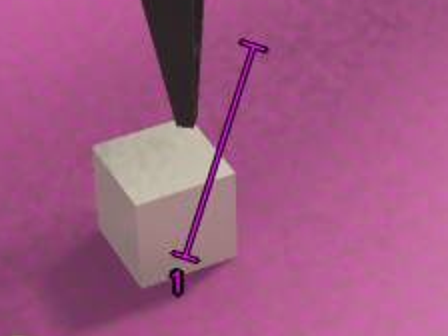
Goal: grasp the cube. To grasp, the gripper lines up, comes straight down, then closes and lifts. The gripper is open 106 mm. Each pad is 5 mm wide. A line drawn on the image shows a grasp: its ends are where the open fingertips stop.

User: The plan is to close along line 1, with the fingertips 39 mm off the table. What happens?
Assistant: The fingers miss it, and close on air.
